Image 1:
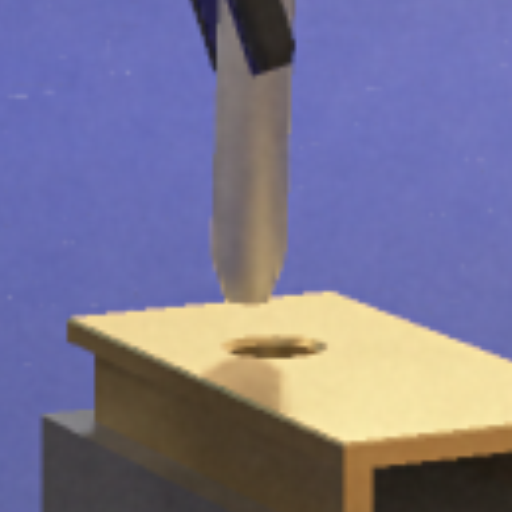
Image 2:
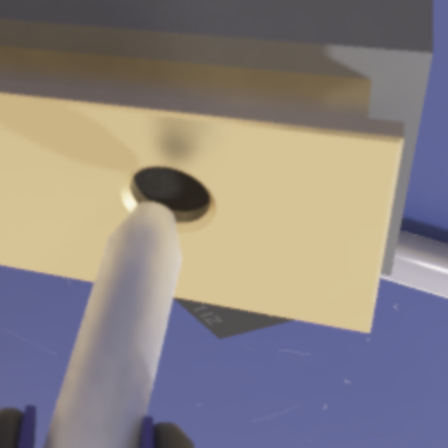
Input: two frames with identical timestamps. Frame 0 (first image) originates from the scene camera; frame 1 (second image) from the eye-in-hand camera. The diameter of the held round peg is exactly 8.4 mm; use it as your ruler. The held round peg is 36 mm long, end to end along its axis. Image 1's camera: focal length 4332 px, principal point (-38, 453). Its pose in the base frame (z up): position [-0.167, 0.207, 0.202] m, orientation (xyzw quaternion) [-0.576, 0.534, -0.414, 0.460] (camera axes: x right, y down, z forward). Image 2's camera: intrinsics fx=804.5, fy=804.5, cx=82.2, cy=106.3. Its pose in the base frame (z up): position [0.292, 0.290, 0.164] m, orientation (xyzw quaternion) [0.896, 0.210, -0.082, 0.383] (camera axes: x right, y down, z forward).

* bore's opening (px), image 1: (273, 346)
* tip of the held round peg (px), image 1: (246, 301)
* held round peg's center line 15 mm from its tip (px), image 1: (251, 167)
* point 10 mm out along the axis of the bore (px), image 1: (274, 259)
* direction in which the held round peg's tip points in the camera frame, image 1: [-0.02, 0.98, 0.19]
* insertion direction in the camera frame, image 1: [0.02, 0.97, 0.23]
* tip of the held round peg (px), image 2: (153, 215)
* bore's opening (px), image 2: (167, 200)
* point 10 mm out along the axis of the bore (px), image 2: (147, 265)
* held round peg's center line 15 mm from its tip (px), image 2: (122, 330)
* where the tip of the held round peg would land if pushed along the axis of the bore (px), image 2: (165, 181)
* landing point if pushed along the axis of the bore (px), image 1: (247, 349)
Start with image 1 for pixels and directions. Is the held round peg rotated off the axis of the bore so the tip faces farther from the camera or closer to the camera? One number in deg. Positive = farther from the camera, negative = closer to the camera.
-3
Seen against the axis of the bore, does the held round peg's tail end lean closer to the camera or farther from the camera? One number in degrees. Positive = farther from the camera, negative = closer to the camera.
3
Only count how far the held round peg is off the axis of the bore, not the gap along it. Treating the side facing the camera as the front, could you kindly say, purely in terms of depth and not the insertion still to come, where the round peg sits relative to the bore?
In front of it
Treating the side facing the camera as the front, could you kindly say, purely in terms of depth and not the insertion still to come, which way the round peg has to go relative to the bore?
Toward the back
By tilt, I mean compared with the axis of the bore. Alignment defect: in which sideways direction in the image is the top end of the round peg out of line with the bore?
Right
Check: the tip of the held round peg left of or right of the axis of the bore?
left
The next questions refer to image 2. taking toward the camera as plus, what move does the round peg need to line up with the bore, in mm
-3 mm
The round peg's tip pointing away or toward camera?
toward
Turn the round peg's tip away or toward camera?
away
